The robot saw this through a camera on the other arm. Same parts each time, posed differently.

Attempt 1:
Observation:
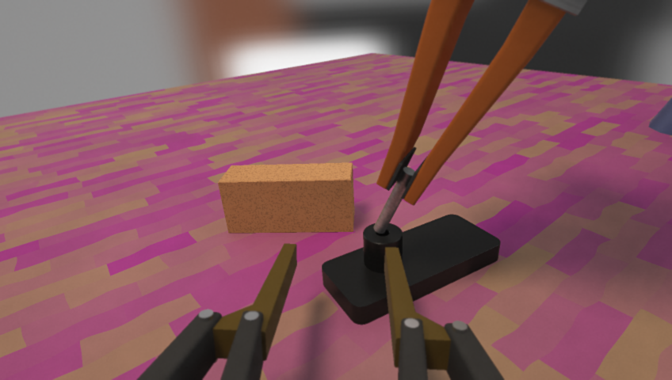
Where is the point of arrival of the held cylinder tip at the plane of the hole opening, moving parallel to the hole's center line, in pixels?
(379, 231)

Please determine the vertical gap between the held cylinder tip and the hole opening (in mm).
1

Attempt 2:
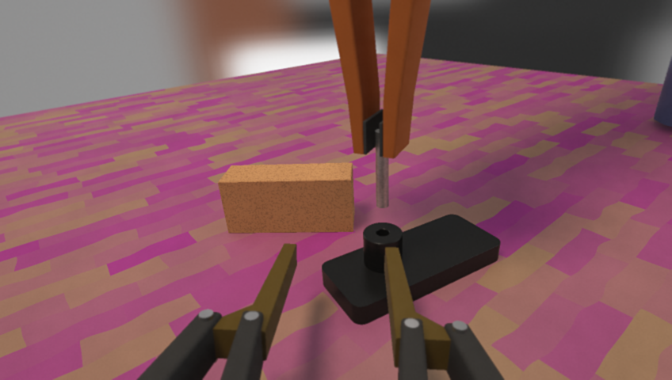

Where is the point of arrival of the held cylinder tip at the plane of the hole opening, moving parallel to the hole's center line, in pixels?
(382, 232)

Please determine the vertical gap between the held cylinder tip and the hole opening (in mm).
17

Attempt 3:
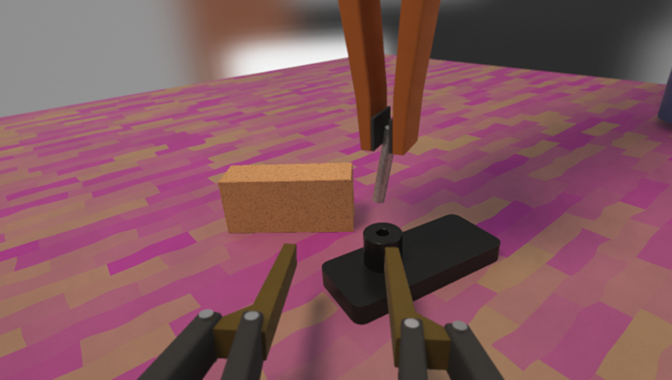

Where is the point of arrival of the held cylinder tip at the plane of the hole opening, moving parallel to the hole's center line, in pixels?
(378, 229)

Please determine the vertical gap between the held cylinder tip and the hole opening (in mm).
18

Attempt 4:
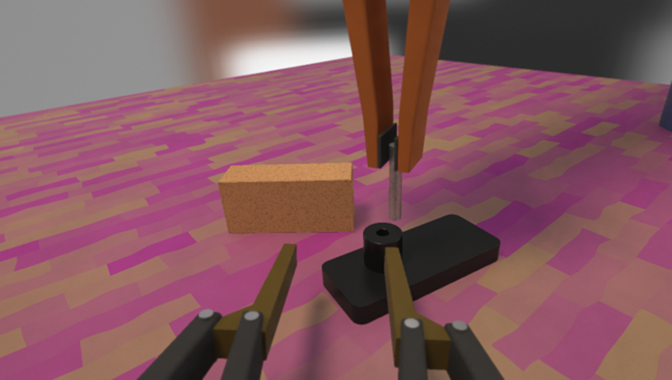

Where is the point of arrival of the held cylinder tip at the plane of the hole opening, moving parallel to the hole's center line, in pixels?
(394, 233)

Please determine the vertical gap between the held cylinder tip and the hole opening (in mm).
10

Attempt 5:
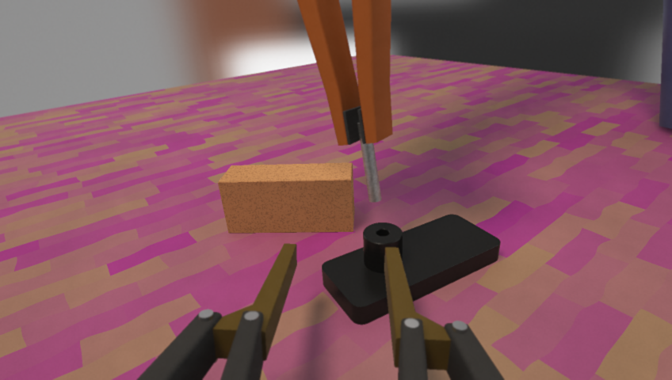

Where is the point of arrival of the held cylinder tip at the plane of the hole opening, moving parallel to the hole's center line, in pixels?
(375, 232)

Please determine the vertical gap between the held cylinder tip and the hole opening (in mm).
20

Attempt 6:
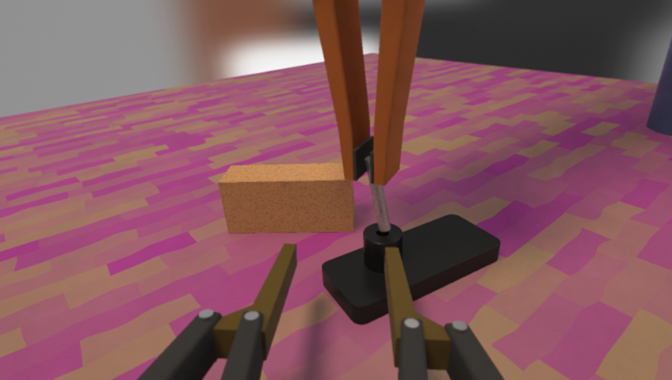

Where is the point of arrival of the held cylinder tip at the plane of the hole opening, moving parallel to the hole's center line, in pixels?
(385, 233)

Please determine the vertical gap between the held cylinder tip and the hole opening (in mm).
3

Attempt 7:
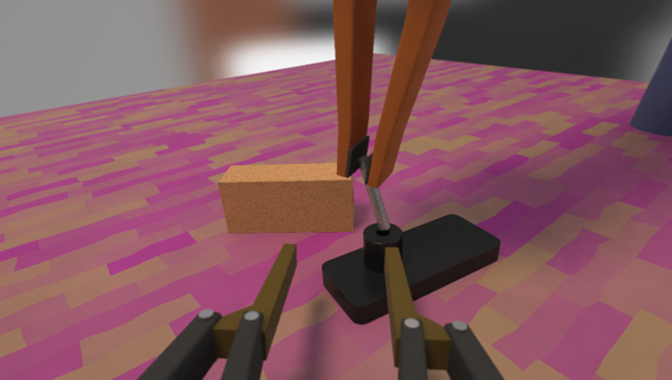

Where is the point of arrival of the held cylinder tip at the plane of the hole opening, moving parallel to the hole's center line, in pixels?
(384, 230)

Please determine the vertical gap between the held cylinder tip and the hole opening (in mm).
2
